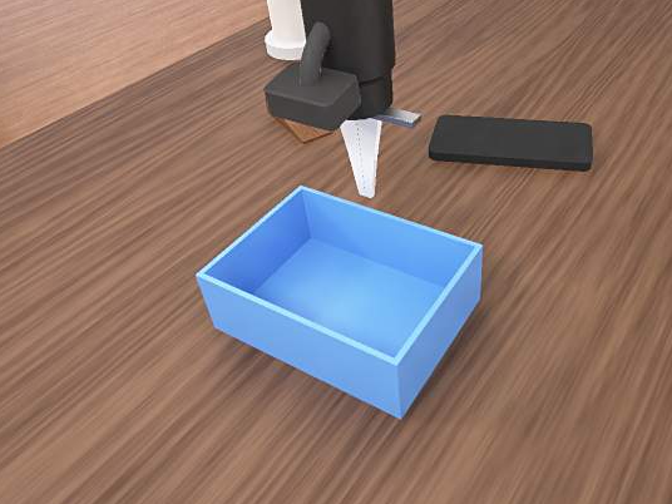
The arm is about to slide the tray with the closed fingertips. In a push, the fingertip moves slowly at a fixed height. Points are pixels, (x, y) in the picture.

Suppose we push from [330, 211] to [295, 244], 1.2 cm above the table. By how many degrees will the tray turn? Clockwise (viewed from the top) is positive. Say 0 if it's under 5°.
-11
